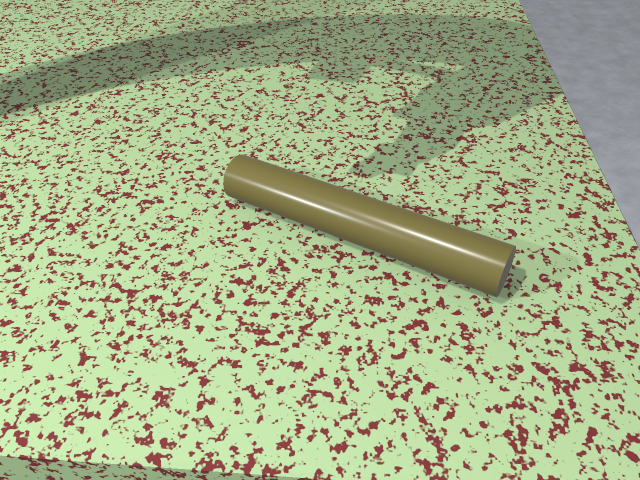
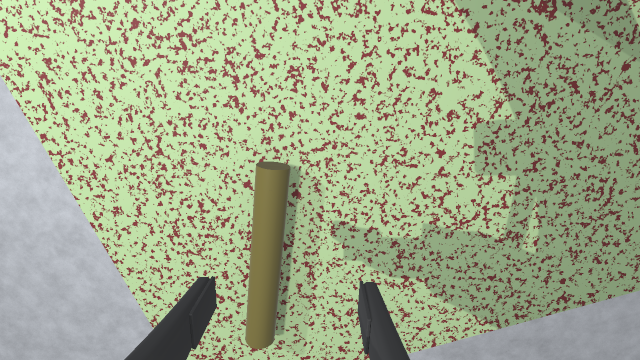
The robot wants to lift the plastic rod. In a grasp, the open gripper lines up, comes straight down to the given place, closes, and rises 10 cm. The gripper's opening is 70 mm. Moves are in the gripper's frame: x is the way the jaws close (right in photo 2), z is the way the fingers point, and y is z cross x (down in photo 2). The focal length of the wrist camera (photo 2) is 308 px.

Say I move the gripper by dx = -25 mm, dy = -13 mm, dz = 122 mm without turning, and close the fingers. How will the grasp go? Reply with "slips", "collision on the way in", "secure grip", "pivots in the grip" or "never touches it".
slips

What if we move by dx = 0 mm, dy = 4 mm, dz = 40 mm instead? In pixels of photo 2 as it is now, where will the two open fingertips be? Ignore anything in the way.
(238, 256) and (350, 259)

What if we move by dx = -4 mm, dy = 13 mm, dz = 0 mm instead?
(209, 313) and (348, 317)

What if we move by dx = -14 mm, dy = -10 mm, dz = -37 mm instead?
(142, 329) and (334, 335)

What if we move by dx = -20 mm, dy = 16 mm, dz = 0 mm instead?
(178, 318) and (317, 322)

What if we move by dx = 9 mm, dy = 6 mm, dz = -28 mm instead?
(215, 346) and (386, 351)

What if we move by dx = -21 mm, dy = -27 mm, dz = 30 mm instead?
(194, 216) and (318, 219)

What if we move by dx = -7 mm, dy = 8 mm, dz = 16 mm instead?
(214, 285) and (342, 288)
